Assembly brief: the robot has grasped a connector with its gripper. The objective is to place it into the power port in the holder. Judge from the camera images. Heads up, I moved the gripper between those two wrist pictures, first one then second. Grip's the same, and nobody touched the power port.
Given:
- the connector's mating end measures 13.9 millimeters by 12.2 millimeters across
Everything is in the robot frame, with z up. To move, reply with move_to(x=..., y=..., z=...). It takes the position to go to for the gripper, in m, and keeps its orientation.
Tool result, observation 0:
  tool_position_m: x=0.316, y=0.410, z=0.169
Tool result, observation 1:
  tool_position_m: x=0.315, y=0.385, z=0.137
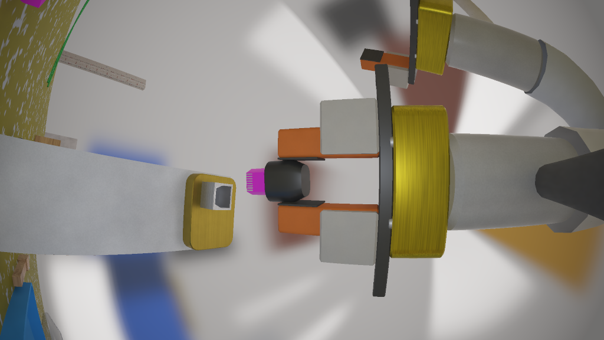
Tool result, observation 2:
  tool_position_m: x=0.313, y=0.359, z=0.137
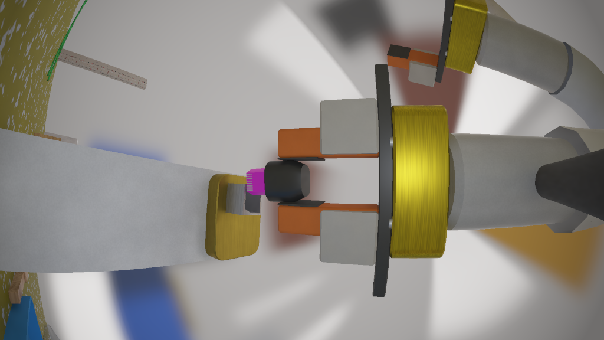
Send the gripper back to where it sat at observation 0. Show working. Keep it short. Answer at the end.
Now at x=0.313, y=0.359, z=0.137
Move by x=0.003, y=0.051, z=0.032
x: 0.313 + 0.003 = 0.316
y: 0.359 + 0.051 = 0.410
z: 0.137 + 0.032 = 0.169
Answer: move_to(x=0.316, y=0.410, z=0.169)
